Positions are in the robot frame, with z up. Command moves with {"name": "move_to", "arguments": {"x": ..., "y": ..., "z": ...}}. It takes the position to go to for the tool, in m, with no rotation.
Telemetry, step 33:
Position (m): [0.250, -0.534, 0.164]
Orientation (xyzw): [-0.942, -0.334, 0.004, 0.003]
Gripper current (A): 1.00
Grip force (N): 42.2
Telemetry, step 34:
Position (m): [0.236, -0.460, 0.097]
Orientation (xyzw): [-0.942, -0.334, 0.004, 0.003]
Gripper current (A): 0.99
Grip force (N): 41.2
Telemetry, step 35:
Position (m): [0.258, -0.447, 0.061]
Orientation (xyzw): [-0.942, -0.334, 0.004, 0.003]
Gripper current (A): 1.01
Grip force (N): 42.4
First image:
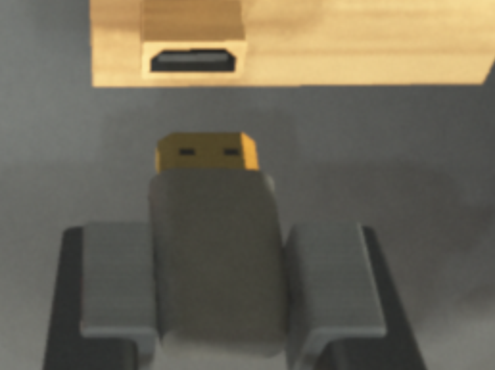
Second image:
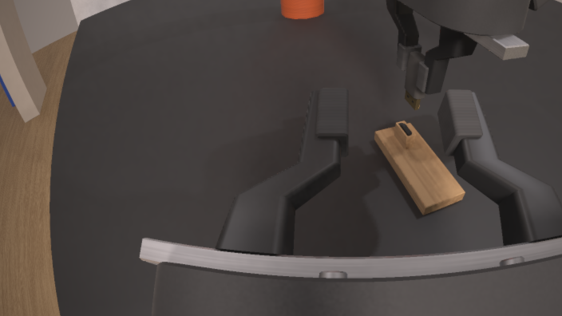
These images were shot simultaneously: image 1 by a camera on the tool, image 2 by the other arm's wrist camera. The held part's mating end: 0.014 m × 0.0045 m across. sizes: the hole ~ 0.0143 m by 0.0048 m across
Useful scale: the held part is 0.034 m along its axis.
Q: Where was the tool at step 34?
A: [0.236, -0.460, 0.097]

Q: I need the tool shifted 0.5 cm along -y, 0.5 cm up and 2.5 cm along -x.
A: {"name": "move_to", "arguments": {"x": 0.233, "y": -0.452, "z": 0.066}}

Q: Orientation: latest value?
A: [-0.942, -0.334, 0.004, 0.003]

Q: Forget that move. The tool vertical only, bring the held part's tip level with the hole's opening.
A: {"name": "move_to", "arguments": {"x": 0.258, "y": -0.447, "z": 0.040}}
